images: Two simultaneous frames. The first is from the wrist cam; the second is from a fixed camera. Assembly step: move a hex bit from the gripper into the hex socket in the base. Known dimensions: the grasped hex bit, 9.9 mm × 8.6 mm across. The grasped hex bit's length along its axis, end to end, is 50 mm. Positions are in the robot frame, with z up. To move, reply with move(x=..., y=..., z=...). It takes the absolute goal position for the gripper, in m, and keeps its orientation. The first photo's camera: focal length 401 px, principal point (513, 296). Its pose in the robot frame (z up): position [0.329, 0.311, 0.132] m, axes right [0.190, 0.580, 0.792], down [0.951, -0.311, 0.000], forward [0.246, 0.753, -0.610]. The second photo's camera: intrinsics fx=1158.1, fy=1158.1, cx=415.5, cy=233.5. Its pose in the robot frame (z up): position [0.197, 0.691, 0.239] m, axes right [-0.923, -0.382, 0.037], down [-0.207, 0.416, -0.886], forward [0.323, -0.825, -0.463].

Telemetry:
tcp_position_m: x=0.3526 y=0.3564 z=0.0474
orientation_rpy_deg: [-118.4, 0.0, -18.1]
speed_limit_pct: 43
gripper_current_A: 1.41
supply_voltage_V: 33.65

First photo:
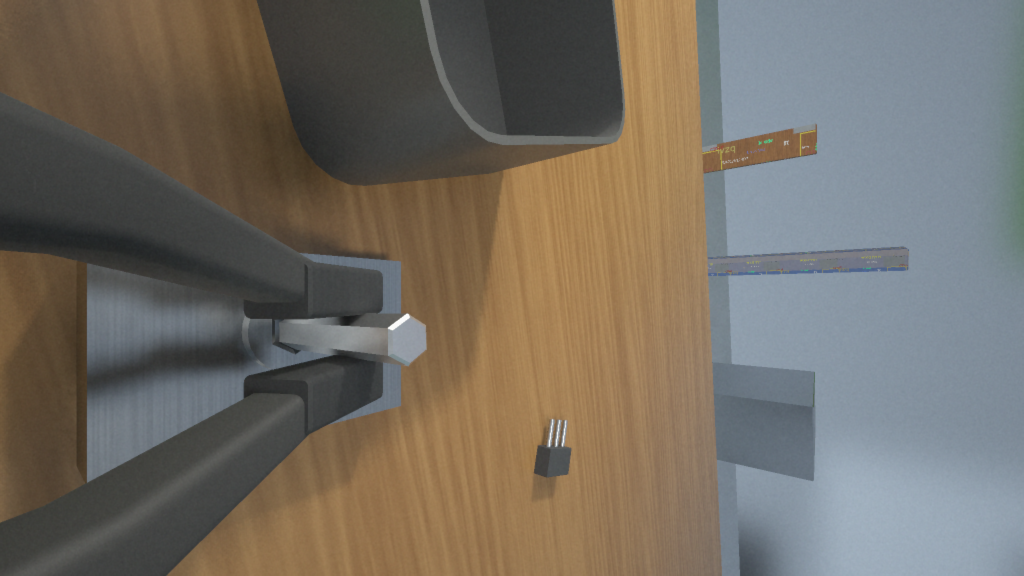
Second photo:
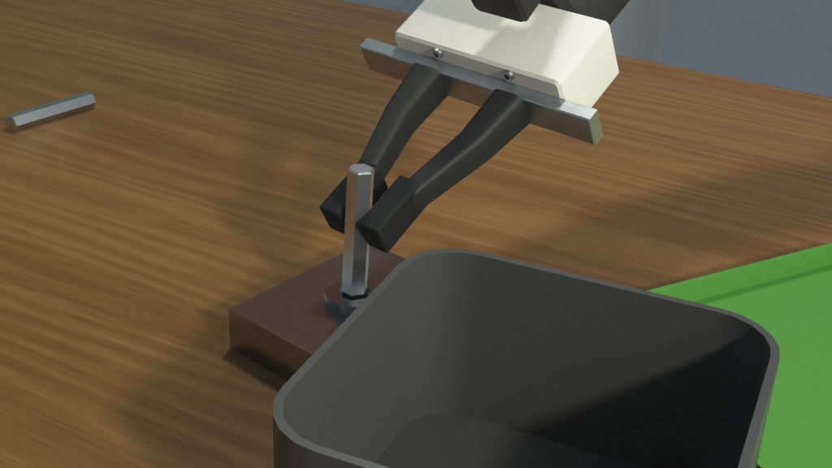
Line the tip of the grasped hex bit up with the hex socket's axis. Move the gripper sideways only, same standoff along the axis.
move(x=0.3523, y=0.3565, z=0.0474)
